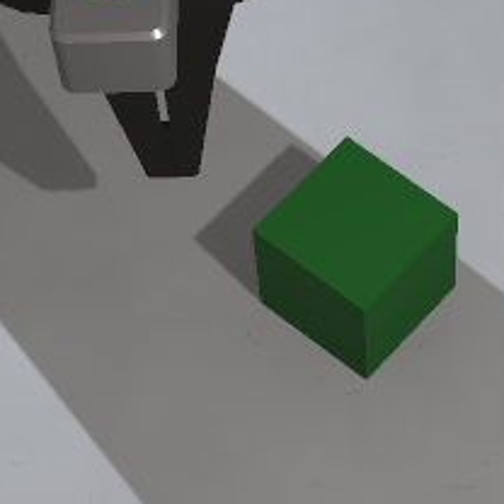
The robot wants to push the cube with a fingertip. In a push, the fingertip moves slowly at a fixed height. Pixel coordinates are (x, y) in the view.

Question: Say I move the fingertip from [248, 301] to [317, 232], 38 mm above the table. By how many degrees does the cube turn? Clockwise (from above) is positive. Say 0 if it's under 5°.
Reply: 18
